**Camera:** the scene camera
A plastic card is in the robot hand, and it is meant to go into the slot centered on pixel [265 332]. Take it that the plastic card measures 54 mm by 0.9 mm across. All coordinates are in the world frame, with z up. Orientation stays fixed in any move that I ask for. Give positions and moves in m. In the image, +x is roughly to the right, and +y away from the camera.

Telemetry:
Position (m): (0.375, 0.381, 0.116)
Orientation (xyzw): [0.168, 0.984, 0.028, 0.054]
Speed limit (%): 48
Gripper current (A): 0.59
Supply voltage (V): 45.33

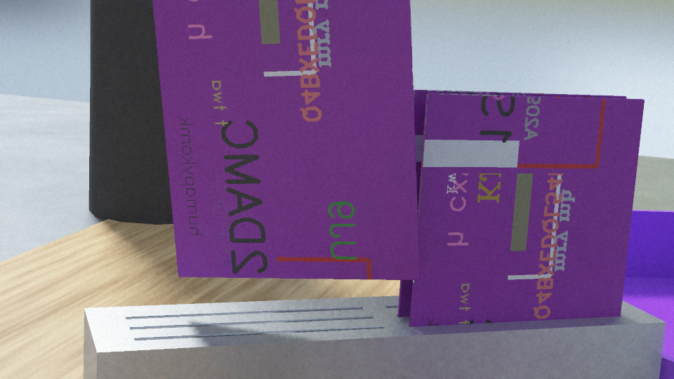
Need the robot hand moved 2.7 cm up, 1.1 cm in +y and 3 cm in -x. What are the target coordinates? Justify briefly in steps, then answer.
Now at (0.375, 0.381, 0.116)
Move by (-0.030, 0.011, 0.027)
x: 0.375 - 0.030 = 0.345
y: 0.381 + 0.011 = 0.392
z: 0.116 + 0.027 = 0.143
Answer: (0.345, 0.392, 0.143)
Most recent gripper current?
0.59 A
